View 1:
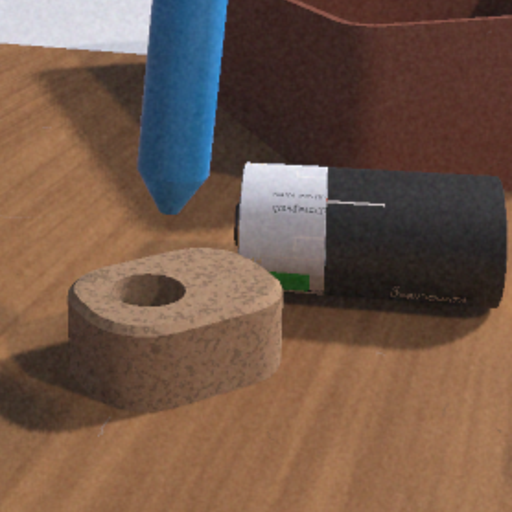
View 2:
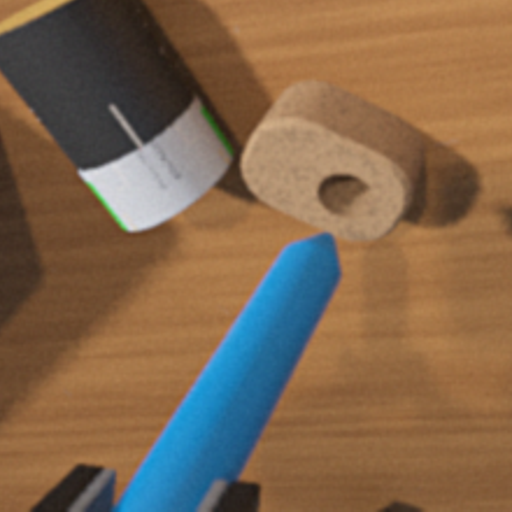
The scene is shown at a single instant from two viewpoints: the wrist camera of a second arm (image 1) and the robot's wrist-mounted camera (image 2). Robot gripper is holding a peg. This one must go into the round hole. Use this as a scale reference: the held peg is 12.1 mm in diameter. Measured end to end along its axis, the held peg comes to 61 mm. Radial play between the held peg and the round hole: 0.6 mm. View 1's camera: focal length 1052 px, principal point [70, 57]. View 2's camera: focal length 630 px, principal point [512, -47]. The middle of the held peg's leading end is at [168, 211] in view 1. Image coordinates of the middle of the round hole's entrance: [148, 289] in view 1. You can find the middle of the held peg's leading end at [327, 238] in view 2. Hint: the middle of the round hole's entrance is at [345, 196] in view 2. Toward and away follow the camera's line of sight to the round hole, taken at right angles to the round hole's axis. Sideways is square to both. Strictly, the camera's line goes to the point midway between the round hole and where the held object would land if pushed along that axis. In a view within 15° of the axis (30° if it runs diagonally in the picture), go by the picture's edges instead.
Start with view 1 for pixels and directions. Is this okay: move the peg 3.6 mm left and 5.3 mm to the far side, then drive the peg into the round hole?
Not yet. Tilt the peg's tail end 6 degrees left, pivoting on its leading end. Then make that move, and push it straight in.
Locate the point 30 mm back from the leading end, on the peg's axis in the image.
[185, 37]
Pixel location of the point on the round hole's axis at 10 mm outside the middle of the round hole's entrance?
[148, 237]
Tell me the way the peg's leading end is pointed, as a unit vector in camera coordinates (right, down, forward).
[-0.07, 0.98, 0.21]
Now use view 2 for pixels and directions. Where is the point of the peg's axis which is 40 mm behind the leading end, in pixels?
[199, 459]
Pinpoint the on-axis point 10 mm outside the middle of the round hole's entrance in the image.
[330, 232]
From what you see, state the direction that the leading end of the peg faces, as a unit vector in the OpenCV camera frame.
[0.16, -0.32, 0.94]
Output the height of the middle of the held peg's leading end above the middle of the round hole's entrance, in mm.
17.0 mm
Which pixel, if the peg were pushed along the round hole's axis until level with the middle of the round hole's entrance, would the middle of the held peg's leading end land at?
[355, 176]
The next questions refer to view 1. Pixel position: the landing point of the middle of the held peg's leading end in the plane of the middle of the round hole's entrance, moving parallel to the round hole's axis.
[169, 303]
